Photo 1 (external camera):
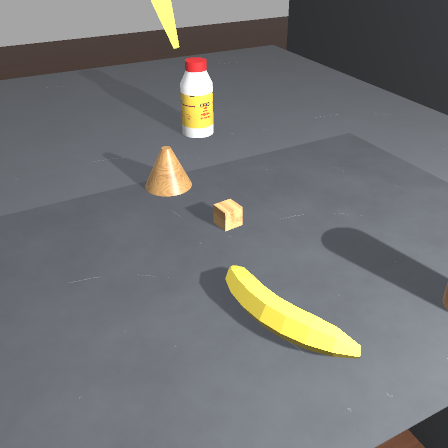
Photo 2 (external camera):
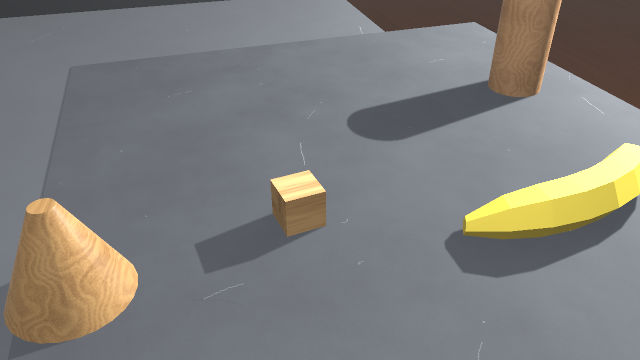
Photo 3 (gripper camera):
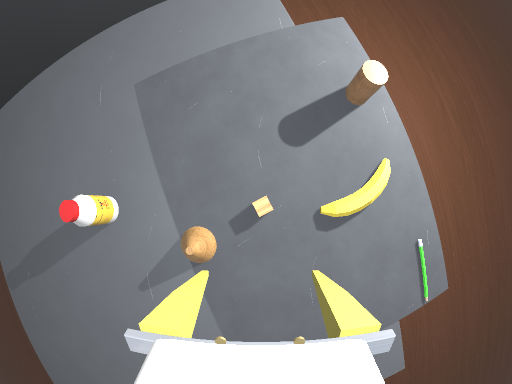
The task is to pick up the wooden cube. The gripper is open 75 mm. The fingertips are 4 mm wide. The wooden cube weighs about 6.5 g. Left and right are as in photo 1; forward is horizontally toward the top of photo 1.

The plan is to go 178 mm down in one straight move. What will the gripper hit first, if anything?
Nothing
